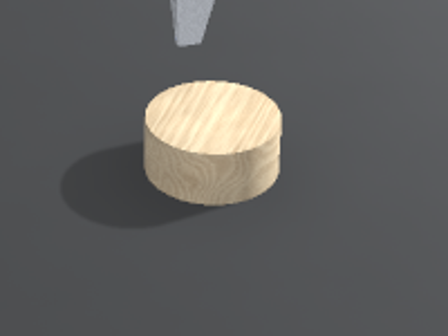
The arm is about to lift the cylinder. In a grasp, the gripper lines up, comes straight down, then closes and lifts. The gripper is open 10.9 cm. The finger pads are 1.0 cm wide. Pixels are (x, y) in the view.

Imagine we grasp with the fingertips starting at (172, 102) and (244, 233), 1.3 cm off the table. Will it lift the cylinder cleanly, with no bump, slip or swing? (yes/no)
yes
